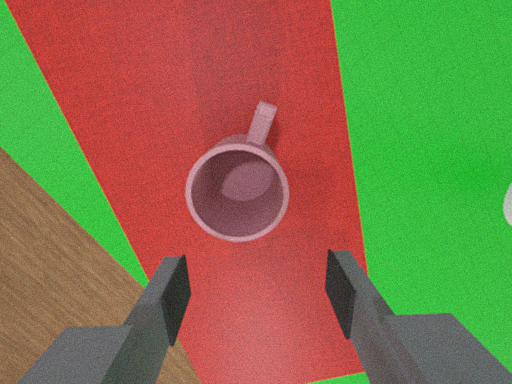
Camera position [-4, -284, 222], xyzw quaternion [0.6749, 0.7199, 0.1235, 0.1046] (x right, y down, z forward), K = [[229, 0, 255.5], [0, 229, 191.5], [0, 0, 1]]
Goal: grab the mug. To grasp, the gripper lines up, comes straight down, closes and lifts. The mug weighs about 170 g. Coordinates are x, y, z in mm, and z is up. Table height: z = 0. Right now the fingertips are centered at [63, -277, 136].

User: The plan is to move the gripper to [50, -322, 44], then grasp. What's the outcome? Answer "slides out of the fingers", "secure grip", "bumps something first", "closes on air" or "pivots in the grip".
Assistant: secure grip

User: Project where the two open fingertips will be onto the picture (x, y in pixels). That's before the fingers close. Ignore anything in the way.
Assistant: [161, 183] and [238, 180]
